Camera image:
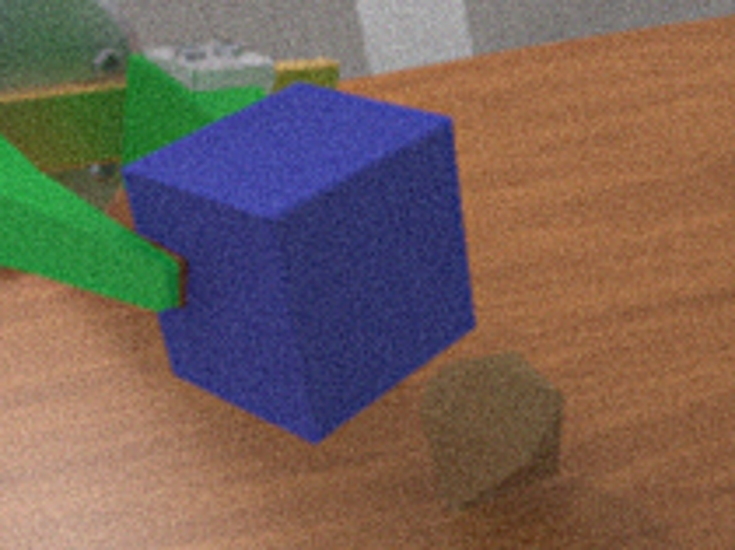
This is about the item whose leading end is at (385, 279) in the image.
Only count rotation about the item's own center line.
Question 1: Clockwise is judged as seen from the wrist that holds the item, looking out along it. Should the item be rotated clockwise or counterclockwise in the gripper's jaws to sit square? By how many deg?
15.5 deg counterclockwise
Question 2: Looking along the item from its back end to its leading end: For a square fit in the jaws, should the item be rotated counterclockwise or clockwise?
counterclockwise
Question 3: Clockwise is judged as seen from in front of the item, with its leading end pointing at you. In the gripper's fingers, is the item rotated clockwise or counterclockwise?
counterclockwise
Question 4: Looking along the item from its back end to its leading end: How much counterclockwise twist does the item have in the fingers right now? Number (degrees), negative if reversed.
-15.5
